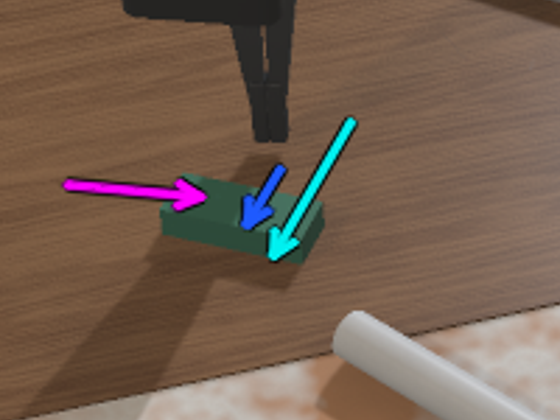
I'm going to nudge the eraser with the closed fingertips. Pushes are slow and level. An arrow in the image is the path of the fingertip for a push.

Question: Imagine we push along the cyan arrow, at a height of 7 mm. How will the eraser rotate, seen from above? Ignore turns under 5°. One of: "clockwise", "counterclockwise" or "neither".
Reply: clockwise
